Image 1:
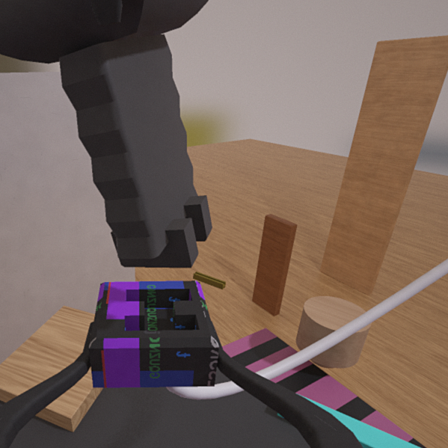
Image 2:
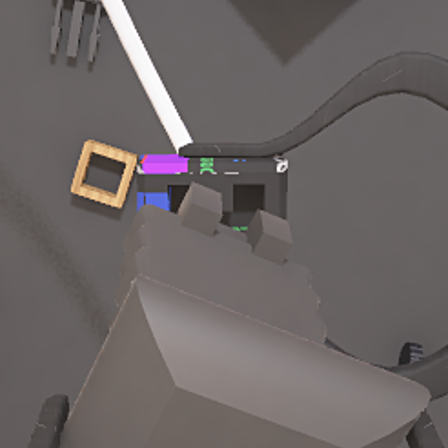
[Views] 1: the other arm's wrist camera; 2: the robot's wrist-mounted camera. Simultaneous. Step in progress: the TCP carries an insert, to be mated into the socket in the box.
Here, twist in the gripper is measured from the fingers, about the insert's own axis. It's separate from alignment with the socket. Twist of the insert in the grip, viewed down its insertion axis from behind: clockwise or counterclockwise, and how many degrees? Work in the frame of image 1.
Clockwise 25°

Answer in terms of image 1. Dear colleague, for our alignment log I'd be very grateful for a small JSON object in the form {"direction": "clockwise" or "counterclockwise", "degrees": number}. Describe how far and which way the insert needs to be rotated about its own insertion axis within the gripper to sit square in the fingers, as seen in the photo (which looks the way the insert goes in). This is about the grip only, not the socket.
{"direction": "counterclockwise", "degrees": 25}

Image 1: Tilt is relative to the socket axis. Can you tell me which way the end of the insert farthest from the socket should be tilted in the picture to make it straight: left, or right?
Right

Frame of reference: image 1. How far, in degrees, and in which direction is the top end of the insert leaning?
14° to the left

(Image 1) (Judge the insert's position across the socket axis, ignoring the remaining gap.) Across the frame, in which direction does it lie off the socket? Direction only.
right

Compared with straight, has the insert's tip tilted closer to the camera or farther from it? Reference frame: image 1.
Farther from the camera.

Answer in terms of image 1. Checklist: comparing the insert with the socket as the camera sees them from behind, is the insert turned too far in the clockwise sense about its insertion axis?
Yes
